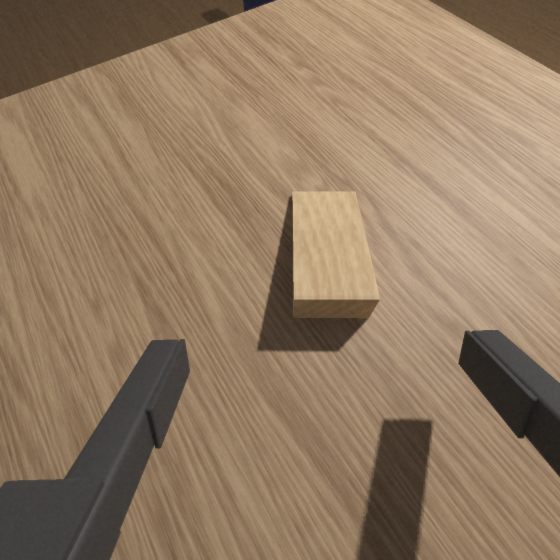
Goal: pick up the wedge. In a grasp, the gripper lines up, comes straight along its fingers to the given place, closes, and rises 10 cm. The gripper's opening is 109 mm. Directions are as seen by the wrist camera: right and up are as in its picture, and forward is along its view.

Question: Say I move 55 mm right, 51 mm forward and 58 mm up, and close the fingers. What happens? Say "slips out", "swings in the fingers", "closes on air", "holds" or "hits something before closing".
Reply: hits something before closing

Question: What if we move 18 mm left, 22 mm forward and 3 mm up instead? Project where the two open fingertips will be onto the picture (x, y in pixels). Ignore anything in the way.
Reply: (161, 338) and (395, 331)

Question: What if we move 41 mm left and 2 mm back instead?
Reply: (81, 356) and (358, 348)

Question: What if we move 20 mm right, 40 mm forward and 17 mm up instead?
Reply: (247, 305) and (458, 299)

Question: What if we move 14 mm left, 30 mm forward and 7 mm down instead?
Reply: (175, 356) and (398, 349)

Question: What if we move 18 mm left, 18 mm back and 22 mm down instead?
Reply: (122, 430) and (436, 421)

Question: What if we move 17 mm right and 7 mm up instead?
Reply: (229, 337) and (502, 328)

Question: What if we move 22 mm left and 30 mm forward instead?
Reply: (159, 341) and (382, 334)
